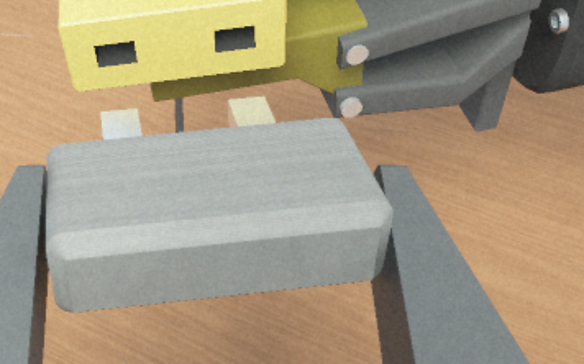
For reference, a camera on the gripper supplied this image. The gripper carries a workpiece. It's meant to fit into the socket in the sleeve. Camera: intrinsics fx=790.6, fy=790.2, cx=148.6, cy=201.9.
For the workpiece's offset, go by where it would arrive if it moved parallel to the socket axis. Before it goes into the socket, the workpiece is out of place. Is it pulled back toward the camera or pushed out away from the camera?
Pushed out
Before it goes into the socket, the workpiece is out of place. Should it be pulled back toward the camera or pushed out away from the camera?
Pulled back
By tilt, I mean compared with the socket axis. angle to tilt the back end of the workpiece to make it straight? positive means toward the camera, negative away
-13°
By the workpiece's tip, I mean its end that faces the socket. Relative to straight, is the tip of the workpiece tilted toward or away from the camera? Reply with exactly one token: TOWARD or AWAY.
AWAY
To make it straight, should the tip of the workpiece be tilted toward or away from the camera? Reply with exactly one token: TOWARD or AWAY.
TOWARD
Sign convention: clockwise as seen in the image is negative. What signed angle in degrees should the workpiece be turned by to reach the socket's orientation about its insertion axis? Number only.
5
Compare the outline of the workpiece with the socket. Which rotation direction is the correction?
Counterclockwise
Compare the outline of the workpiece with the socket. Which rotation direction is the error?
Clockwise
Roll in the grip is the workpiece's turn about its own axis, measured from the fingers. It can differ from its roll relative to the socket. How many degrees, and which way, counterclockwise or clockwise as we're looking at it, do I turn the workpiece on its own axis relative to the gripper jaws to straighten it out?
3 degrees clockwise
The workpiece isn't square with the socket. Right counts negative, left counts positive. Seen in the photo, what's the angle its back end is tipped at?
-5°
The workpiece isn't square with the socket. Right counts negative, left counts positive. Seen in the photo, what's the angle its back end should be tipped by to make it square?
5°
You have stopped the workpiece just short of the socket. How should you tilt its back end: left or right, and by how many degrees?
Left, 5°
